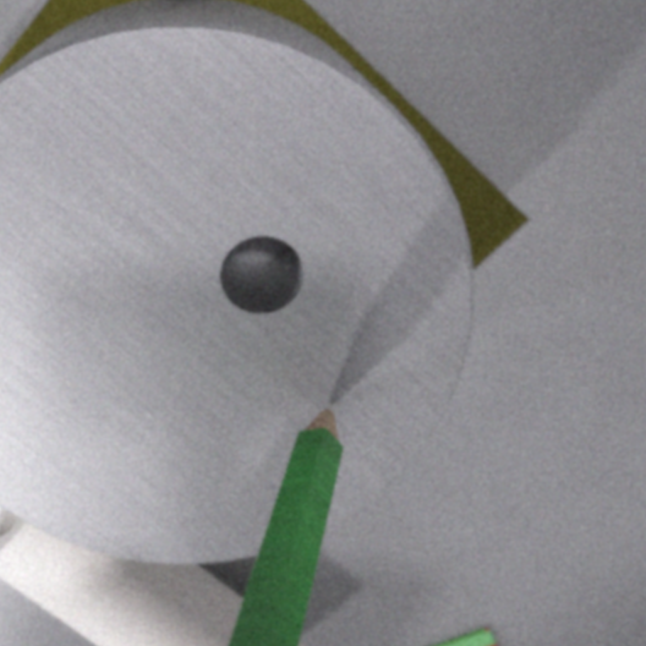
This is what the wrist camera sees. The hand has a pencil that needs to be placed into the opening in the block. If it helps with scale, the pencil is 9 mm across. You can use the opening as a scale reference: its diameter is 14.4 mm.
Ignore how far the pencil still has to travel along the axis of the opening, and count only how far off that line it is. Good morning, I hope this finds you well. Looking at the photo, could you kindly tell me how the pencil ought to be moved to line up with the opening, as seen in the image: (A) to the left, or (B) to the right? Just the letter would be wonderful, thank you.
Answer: A
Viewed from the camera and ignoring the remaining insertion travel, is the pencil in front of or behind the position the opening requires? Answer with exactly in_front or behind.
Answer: behind
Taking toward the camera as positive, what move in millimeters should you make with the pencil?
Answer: 28 mm
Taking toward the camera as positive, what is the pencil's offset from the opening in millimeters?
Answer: -28 mm
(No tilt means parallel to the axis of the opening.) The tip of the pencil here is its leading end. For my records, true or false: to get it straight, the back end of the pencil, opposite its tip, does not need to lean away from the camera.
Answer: False
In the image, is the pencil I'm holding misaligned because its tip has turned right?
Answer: Yes
